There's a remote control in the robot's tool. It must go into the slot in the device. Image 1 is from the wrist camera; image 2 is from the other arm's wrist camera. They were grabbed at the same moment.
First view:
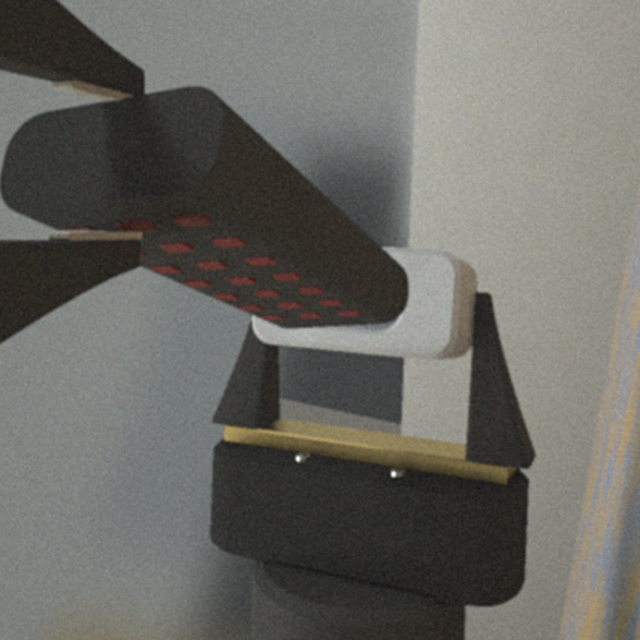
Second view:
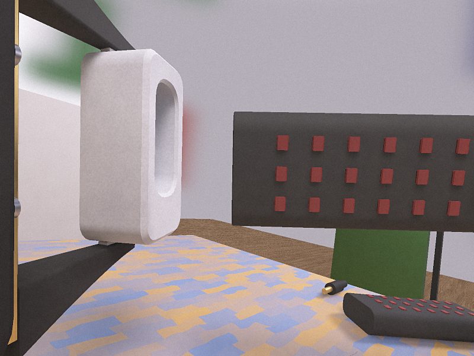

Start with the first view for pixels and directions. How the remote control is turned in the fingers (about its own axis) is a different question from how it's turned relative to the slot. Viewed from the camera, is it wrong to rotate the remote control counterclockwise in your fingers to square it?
Yes
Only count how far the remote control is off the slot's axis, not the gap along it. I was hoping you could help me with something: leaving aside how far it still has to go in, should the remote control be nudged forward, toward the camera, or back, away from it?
back
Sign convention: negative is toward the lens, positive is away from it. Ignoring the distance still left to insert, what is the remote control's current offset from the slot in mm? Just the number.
-11.3
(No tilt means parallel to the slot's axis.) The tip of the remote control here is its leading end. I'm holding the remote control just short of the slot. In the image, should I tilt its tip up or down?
Up
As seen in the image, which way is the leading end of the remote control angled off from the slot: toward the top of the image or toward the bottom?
bottom
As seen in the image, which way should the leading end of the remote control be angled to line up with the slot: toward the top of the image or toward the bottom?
top
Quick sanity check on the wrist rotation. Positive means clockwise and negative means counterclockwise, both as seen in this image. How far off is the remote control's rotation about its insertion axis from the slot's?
-7.6°
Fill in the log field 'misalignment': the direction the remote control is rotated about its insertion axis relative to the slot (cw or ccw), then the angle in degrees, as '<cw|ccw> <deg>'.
ccw 7.6
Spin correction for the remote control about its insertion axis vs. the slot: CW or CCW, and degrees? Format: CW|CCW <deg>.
CW 7.6
